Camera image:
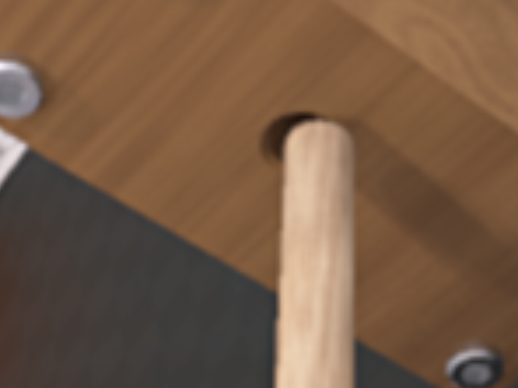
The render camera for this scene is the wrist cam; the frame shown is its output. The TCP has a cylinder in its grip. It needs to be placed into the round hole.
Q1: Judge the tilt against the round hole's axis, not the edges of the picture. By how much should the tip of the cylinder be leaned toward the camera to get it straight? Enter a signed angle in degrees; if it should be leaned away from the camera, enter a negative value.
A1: 2°
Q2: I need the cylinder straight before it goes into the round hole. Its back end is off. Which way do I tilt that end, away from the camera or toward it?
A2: Away from the camera.
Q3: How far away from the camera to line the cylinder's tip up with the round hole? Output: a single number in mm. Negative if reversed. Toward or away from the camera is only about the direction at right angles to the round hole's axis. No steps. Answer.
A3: +2.8
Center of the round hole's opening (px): [302, 145]
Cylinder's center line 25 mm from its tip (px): [315, 345]
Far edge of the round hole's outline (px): [302, 172]
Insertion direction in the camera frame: [-0.02, -0.82, 0.57]
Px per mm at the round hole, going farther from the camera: 8.5
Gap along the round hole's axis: 3.2 mm
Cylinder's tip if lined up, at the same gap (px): [302, 169]
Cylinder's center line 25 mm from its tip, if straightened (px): [319, 354]
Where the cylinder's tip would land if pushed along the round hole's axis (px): [320, 121]
